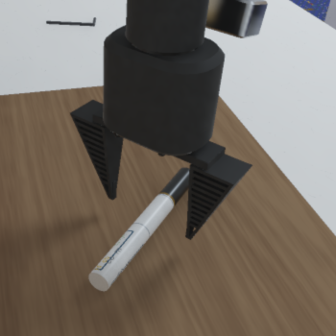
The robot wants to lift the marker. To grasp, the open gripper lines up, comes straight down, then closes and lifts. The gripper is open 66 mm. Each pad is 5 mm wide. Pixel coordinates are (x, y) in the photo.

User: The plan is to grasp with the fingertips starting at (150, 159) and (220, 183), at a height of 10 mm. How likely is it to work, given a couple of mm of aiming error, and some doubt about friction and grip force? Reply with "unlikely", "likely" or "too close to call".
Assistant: too close to call
